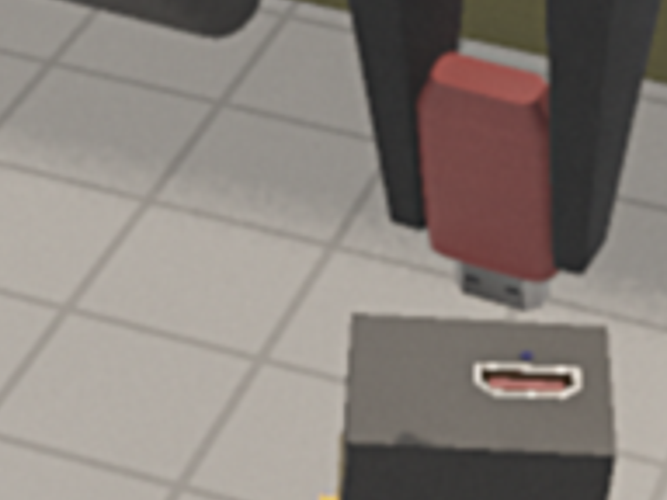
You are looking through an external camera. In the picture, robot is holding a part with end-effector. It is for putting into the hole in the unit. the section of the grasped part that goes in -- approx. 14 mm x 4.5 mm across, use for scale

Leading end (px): (499, 294)
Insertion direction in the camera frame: [-0.05, 0.70, 0.72]
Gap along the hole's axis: 17.5 mm
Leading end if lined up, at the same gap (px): (539, 294)
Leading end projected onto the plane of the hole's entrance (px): (489, 381)
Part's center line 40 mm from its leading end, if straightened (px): (526, 71)
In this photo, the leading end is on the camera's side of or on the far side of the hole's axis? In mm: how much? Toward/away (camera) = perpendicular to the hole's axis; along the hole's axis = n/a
Camera's side, 1.0 mm
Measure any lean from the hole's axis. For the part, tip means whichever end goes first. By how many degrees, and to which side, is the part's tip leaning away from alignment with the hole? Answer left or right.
7 degrees, right
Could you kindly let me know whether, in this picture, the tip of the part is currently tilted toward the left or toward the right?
The tip is tilted toward the right.
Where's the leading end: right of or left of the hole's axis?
Left
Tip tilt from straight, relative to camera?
7° away from the camera.
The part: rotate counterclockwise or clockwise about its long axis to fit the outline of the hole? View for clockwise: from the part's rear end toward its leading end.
Counterclockwise
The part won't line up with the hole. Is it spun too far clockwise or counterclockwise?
It's spun 24° too far clockwise.
